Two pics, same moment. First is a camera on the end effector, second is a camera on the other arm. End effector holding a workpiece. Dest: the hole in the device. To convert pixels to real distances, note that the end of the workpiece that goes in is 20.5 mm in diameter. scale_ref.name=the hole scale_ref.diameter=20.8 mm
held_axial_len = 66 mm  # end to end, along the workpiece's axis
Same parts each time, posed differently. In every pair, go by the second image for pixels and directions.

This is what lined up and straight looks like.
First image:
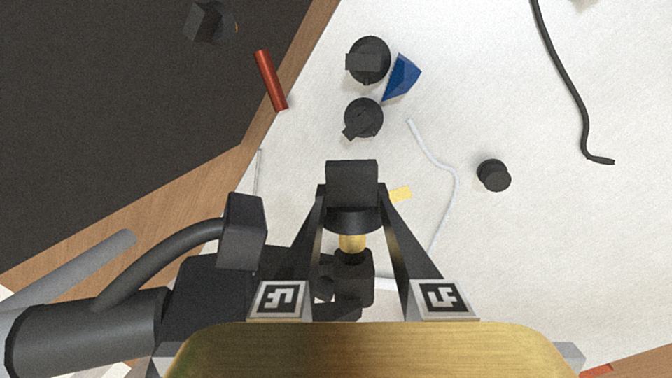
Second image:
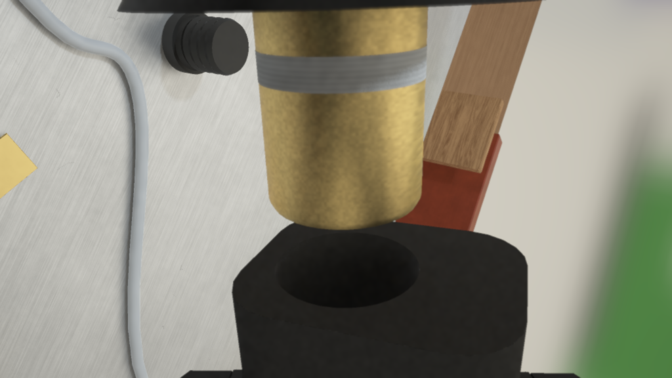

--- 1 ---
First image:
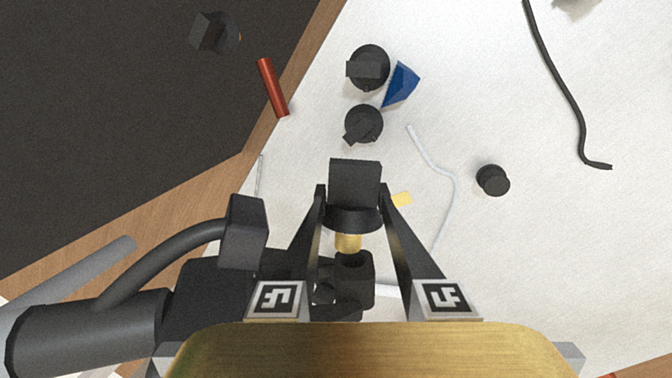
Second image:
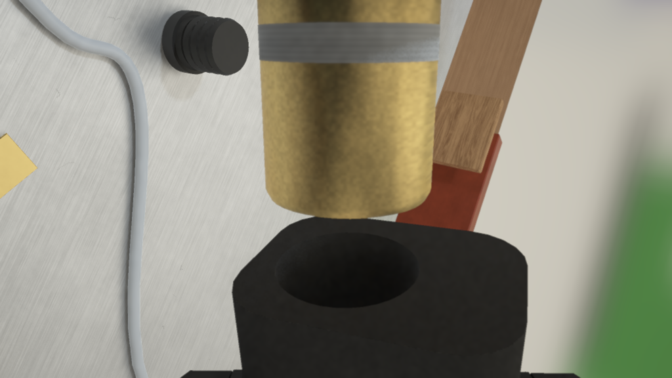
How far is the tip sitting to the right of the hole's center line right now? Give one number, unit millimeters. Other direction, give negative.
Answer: 0.4

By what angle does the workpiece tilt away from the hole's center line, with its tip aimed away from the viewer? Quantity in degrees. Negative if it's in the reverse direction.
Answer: -5
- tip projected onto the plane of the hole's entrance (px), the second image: [350, 281]
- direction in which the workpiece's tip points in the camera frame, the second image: [0.00, 0.96, 0.29]
